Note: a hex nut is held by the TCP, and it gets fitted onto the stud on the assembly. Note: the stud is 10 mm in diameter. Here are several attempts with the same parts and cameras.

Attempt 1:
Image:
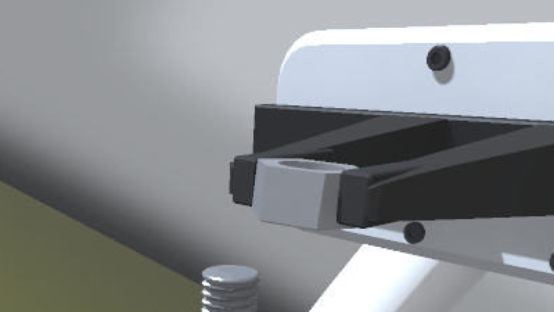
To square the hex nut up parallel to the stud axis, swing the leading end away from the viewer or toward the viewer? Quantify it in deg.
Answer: 1° away

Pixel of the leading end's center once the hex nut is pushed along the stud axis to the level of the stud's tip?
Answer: (299, 272)

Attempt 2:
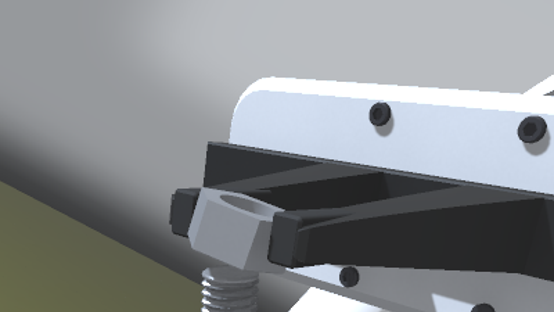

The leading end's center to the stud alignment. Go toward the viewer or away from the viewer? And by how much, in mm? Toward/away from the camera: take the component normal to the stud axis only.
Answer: 1.9 mm toward

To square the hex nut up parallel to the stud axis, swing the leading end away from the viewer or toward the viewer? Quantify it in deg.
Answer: 0°

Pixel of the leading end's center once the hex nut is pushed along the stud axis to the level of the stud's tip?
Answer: (233, 269)

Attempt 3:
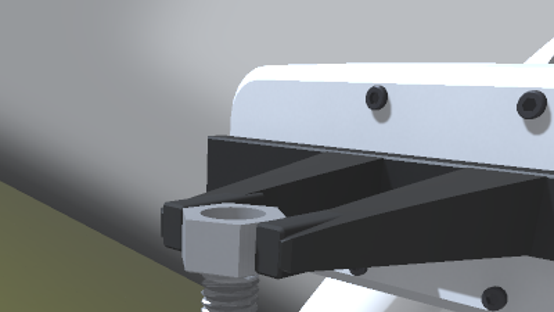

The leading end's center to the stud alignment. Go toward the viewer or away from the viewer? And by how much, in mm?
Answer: 0.0 mm

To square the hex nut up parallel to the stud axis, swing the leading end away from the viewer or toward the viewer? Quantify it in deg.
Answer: 0°

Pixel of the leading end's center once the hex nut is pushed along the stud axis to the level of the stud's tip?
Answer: (230, 271)

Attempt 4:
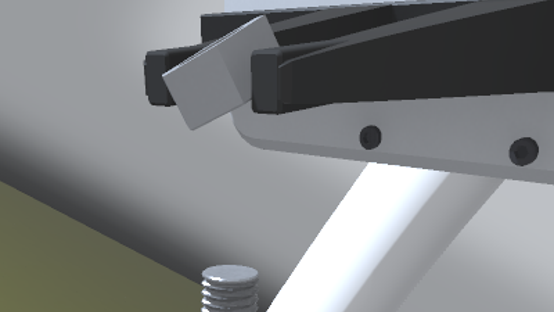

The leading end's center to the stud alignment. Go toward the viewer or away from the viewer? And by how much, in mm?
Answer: 3.8 mm away

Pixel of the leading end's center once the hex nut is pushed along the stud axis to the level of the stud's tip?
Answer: (230, 278)

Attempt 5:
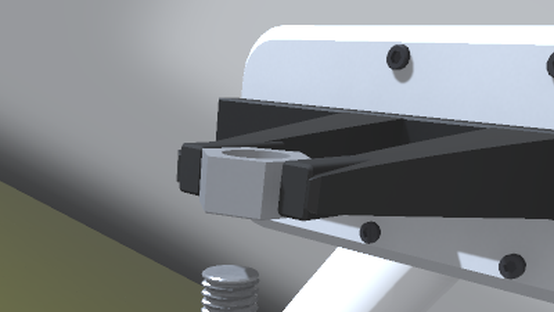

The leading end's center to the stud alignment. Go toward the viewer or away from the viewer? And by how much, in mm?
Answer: 1.2 mm away

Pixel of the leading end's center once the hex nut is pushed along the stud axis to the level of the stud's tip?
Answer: (247, 274)

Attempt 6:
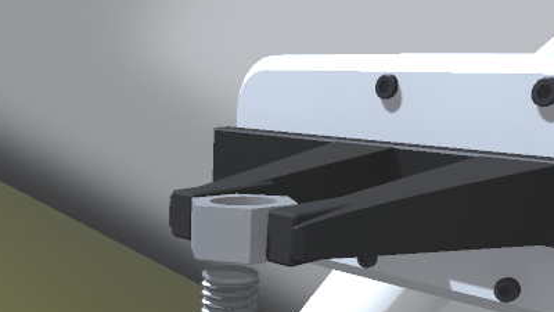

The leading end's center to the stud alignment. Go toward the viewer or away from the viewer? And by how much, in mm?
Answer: 1.6 mm away

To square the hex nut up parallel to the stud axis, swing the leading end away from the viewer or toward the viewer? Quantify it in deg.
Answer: 3° away

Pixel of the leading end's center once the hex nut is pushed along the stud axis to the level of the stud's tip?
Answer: (240, 274)

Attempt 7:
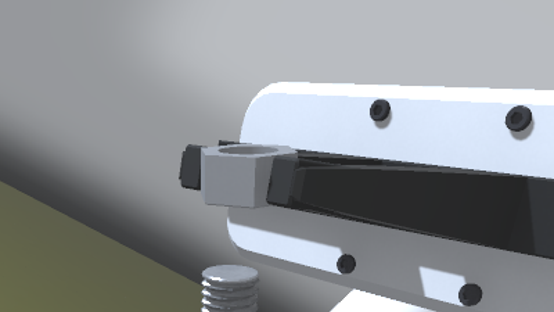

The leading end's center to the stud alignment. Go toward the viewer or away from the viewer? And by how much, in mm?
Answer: 15.8 mm toward

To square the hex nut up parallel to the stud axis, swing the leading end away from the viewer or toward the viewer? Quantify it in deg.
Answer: 1° toward

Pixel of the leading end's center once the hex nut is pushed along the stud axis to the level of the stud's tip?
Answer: (244, 249)

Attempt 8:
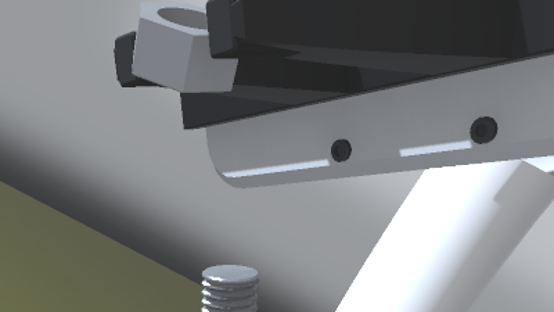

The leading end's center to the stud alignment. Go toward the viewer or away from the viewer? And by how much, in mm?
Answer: 8.4 mm toward

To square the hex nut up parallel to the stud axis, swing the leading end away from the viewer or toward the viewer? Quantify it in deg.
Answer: 15° toward

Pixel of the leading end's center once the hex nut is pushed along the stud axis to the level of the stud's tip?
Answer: (179, 258)
